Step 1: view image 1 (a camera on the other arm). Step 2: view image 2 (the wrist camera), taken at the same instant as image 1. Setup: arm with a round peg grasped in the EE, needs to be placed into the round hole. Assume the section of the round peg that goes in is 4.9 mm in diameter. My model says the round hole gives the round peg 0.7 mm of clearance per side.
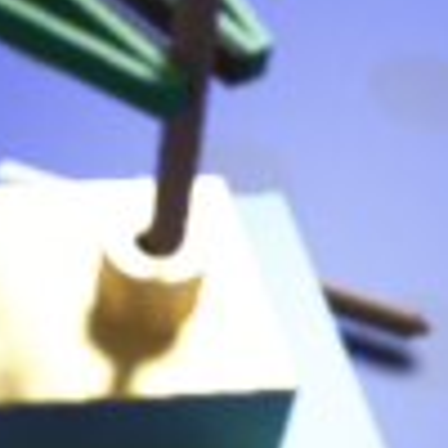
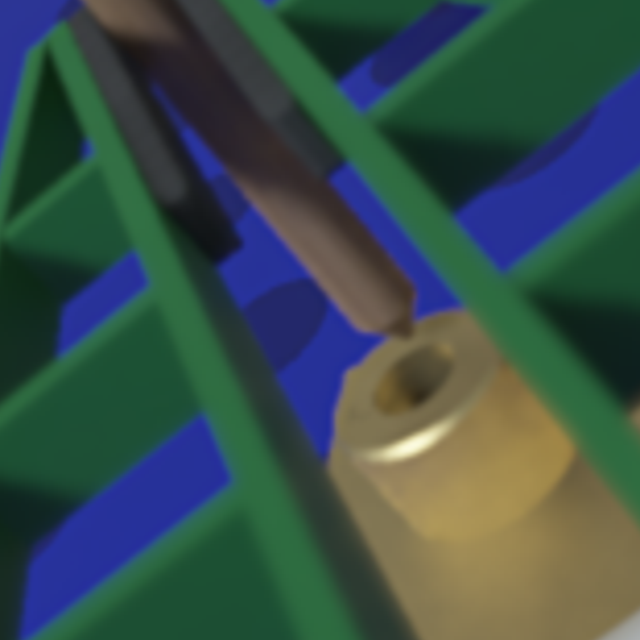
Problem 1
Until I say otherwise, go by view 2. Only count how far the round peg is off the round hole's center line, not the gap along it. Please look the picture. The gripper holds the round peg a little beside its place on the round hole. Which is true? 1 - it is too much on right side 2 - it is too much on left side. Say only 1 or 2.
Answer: 1

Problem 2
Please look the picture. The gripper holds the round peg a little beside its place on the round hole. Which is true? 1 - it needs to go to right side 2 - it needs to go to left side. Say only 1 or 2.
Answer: 2

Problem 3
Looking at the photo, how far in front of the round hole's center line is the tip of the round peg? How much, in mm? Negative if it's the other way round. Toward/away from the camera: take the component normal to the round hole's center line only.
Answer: -2.9

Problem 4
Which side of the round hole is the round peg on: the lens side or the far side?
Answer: the far side

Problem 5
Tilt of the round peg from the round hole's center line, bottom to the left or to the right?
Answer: Left
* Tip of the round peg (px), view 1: (165, 256)
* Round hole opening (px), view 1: (157, 243)
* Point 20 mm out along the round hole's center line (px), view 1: (184, 116)
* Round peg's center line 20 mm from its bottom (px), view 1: (182, 127)
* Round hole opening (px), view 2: (413, 379)
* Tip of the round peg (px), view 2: (408, 335)
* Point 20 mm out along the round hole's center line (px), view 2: (223, 170)
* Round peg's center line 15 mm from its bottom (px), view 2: (280, 178)
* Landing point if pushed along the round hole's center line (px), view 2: (418, 345)
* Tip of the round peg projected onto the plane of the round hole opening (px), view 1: (163, 262)
